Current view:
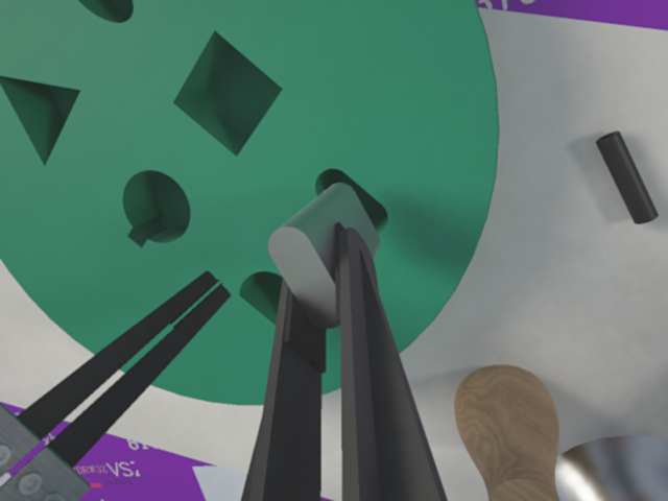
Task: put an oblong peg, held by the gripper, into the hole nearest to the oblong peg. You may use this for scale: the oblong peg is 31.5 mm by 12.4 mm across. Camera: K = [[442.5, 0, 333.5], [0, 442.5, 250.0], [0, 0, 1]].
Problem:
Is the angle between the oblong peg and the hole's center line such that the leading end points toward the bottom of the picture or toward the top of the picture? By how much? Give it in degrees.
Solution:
Up, 1.4°
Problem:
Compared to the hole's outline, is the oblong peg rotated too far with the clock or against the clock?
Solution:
with
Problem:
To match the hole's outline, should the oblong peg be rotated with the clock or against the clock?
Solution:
against
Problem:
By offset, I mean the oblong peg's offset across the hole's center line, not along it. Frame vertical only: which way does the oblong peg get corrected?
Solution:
Toward the top
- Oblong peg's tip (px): (352, 220)
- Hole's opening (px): (351, 202)
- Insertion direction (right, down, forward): [0.21, -0.32, 0.92]
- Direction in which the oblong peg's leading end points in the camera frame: [0.26, -0.34, 0.90]
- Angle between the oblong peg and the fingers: 24.3°
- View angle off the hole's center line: 16.3°
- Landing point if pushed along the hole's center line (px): (358, 212)
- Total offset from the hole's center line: 5 mm
